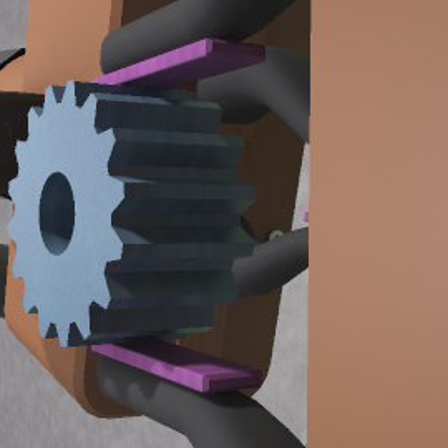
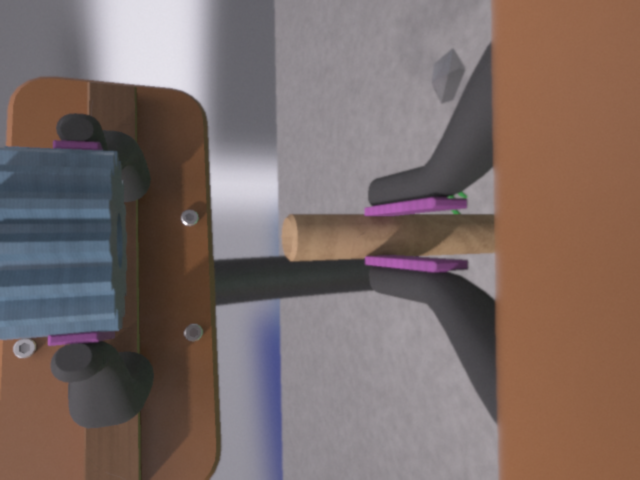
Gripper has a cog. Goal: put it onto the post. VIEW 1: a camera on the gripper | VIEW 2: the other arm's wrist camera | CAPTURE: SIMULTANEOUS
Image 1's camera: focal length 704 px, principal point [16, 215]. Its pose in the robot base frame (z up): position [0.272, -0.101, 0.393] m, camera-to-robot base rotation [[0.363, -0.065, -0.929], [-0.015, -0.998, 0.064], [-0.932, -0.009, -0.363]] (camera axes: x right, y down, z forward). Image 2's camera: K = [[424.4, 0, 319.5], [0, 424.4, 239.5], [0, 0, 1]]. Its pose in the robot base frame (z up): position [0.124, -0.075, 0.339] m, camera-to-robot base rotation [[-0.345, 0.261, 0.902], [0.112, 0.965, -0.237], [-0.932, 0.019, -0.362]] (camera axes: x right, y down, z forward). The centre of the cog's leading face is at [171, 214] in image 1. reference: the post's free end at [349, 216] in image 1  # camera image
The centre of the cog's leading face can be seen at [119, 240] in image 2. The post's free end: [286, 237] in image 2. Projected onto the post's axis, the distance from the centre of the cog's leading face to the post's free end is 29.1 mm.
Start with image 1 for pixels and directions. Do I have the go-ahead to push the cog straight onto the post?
Yes. It's lined up and straight, so slide it straight on.
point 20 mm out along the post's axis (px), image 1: [231, 215]
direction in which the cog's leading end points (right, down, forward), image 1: [0.93, 0.01, 0.38]
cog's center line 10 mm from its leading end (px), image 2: [50, 242]
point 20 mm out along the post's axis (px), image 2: [176, 239]
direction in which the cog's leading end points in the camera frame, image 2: [0.94, -0.02, 0.35]
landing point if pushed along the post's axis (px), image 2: [286, 237]
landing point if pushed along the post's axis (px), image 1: [350, 216]
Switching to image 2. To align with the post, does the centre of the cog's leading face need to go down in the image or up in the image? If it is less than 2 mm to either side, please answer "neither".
neither
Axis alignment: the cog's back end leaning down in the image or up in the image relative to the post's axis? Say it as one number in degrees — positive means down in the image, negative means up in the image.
0
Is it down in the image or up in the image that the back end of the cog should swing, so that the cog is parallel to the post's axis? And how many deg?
0°
